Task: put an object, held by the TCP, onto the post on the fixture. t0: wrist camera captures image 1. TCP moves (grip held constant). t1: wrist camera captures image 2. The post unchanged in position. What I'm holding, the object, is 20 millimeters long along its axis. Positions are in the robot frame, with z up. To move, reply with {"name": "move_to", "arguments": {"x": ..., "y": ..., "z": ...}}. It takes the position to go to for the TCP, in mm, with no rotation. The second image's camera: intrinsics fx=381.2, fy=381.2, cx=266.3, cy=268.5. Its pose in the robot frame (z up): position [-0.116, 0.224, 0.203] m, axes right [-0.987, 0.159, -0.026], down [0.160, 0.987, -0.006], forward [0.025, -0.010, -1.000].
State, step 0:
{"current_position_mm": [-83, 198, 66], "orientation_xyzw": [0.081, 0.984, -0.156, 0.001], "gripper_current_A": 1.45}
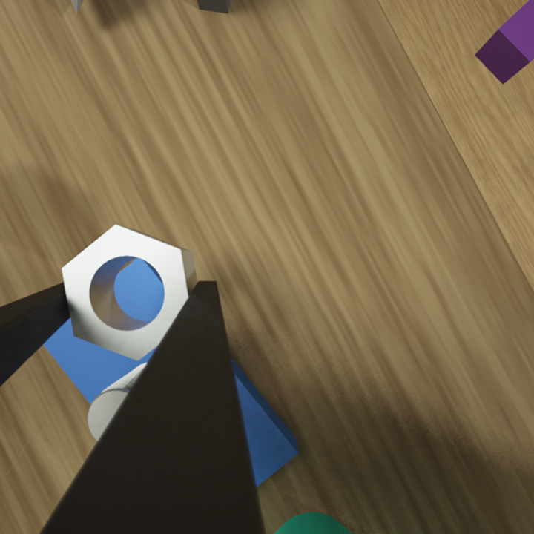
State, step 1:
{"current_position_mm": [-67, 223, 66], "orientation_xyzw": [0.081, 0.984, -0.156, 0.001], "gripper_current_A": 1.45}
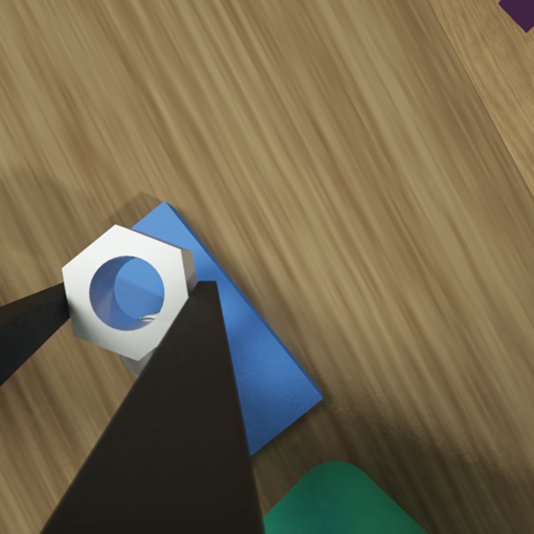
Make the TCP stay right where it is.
{"name": "move_to", "arguments": {"x": -67, "y": 223, "z": 66}}
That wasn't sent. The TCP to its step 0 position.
{"name": "move_to", "arguments": {"x": -83, "y": 198, "z": 66}}
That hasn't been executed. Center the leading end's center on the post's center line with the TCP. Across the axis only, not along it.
{"name": "move_to", "arguments": {"x": -64, "y": 245, "z": 66}}
